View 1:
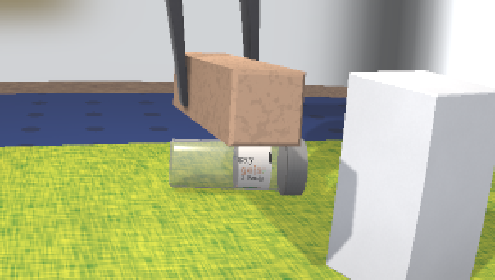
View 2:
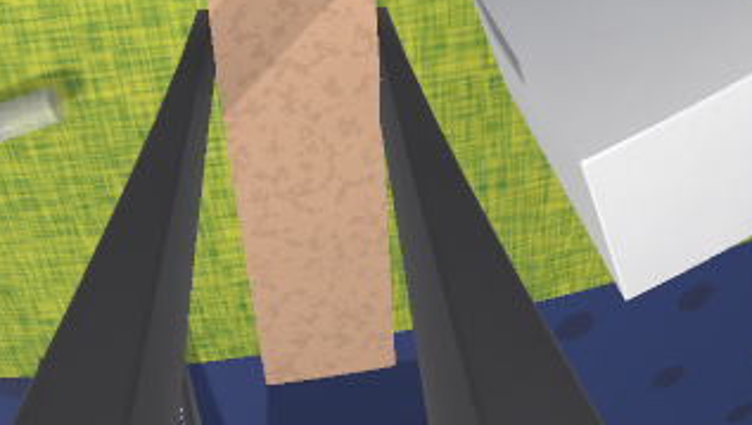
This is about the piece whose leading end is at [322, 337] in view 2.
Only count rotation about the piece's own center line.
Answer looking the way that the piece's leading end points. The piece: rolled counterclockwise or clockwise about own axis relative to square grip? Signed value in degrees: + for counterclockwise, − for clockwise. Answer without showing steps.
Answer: +6

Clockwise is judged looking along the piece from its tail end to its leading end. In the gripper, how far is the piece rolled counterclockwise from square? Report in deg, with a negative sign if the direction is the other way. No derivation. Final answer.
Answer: +6

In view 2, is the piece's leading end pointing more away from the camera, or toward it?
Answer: away

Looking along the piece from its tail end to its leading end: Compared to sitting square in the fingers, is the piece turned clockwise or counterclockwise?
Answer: counterclockwise

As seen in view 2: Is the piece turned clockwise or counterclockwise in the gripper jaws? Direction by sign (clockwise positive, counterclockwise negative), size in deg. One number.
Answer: -6

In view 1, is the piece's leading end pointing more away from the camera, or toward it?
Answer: toward
